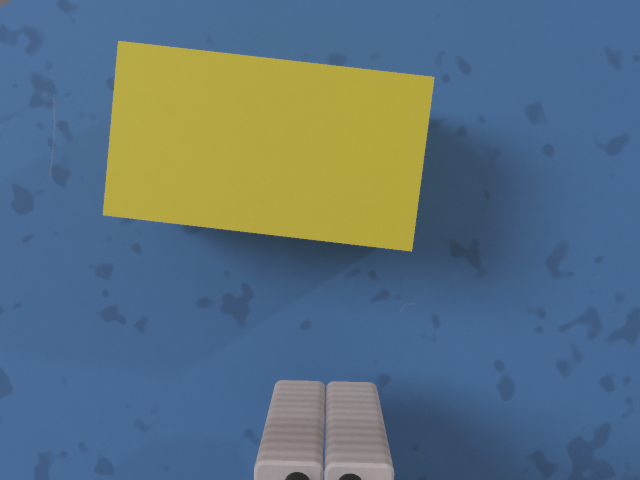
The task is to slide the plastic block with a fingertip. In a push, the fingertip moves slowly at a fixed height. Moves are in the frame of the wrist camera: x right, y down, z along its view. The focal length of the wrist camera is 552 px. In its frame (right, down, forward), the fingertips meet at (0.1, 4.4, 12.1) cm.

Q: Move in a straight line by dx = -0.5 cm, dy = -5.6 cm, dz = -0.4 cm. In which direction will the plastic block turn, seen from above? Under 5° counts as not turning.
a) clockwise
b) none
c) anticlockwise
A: c

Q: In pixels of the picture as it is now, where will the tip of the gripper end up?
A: (300, 179)

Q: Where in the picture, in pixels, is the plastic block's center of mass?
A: (275, 154)

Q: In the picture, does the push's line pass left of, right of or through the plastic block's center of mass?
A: Right of it
